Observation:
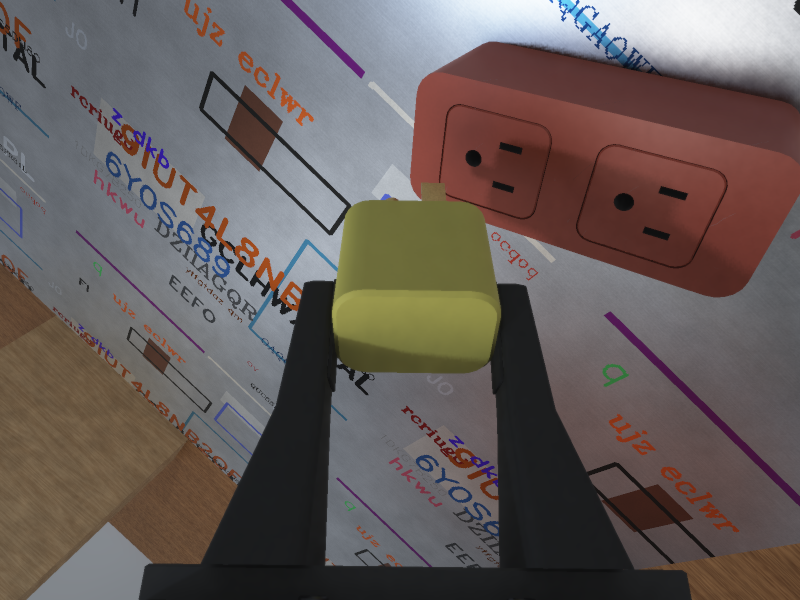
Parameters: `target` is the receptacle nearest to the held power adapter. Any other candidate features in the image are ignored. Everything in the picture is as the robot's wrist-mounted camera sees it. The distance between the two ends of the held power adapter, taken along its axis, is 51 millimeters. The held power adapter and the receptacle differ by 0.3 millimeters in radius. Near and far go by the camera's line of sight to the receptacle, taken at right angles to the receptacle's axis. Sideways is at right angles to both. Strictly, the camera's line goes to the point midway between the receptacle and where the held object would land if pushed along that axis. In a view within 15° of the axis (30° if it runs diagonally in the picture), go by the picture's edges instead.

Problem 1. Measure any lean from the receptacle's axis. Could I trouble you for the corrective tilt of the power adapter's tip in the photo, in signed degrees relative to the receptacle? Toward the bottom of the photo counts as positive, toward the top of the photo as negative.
+26°

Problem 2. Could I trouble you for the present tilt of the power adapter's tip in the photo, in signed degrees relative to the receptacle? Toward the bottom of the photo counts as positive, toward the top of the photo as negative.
-26°

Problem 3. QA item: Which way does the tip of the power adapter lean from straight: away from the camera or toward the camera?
The tip leans 15° away from the camera.

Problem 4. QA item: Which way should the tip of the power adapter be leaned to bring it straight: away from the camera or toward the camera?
The tip should be leaned 15° toward the camera.

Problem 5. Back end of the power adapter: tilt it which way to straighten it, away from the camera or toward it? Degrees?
Away from the camera, 15°

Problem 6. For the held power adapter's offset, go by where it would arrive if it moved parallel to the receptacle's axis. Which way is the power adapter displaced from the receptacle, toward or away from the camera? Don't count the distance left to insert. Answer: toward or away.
away

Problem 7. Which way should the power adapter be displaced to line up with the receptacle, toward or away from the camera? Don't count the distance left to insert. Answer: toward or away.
toward

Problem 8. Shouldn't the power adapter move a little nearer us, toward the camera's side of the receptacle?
Yes
